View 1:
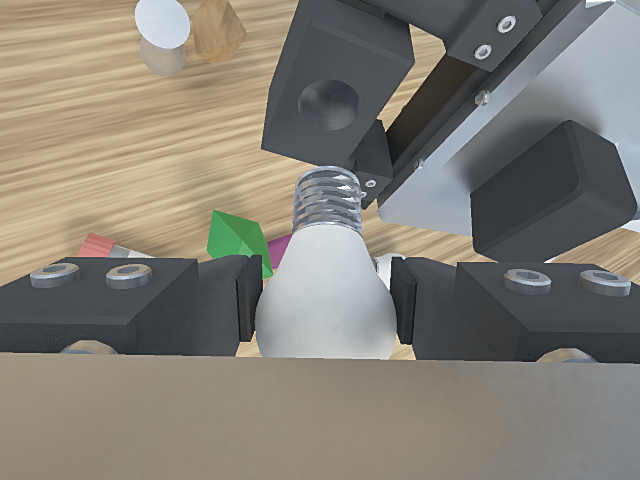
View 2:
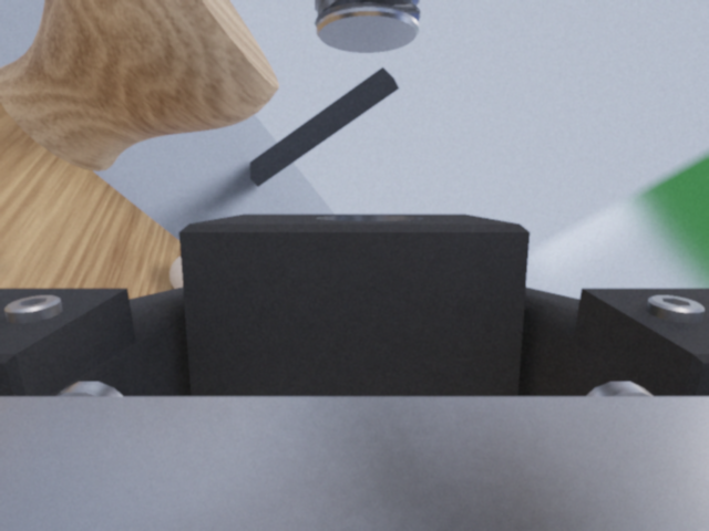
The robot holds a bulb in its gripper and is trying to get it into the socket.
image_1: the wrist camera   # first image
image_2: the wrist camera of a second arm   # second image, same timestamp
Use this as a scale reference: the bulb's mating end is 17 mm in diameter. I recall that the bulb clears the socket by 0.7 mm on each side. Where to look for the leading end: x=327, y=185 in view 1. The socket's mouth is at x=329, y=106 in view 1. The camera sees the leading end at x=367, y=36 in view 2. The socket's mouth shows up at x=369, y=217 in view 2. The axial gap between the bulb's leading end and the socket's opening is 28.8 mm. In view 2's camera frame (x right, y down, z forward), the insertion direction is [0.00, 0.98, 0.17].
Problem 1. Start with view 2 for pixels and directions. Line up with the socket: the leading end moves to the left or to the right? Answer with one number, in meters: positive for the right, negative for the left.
+0.0005
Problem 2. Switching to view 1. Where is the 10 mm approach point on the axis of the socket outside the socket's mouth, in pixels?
x=328, y=131
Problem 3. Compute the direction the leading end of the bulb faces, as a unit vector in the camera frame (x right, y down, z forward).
[0.02, -0.87, 0.50]
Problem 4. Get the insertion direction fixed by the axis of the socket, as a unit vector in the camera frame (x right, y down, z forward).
[0.03, -0.87, 0.50]
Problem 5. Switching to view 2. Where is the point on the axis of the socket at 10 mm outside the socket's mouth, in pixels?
x=369, y=158
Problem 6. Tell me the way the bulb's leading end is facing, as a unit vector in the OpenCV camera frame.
[0.00, 0.98, 0.18]
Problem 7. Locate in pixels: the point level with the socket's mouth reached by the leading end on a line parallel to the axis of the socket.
x=366, y=217
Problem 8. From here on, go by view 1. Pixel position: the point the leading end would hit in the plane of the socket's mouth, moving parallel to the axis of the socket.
x=329, y=108
